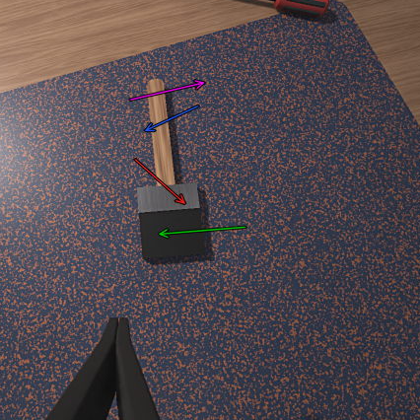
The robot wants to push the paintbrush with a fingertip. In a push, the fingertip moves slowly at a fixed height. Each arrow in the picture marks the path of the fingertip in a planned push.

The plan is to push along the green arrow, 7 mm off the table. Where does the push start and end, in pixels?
From [245, 227] to [159, 234]

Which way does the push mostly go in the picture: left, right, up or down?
left

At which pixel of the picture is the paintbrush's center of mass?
[166, 186]

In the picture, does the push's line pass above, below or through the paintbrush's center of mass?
Below it

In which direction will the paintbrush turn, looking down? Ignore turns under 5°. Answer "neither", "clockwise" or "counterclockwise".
clockwise
